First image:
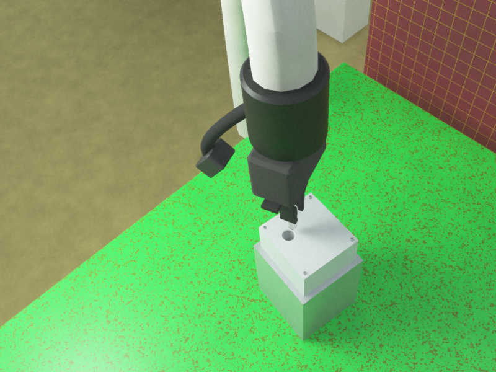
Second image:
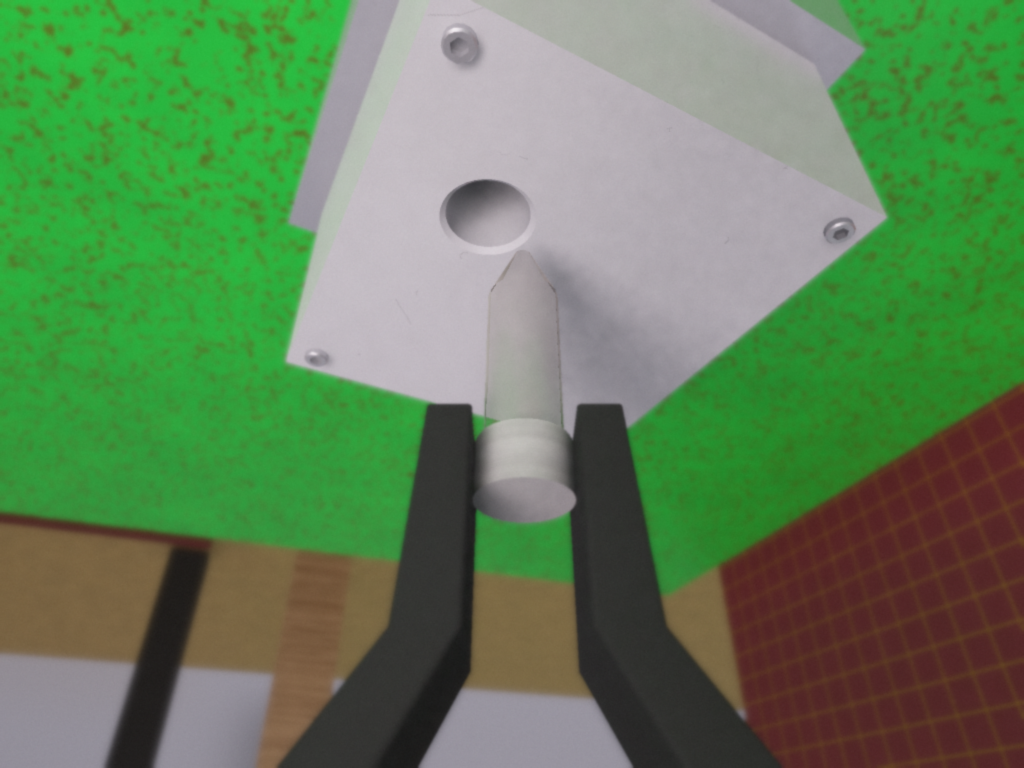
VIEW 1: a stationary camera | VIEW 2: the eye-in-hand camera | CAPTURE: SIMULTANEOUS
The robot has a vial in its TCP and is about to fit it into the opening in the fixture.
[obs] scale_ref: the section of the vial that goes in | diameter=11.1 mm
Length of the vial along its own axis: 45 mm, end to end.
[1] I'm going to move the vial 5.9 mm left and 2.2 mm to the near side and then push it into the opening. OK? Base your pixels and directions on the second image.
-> Yes. It's already straight, so go ahead.
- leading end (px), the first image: (292, 229)
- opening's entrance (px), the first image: (288, 235)
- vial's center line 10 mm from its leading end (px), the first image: (292, 224)
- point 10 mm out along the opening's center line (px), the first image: (288, 230)
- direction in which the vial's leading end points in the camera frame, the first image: [0.08, 0.58, 0.81]
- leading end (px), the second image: (522, 255)
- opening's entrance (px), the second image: (487, 219)
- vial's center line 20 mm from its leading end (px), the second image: (523, 349)
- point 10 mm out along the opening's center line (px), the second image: (486, 260)
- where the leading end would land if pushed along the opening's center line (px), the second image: (522, 229)
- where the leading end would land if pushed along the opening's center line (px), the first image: (292, 231)
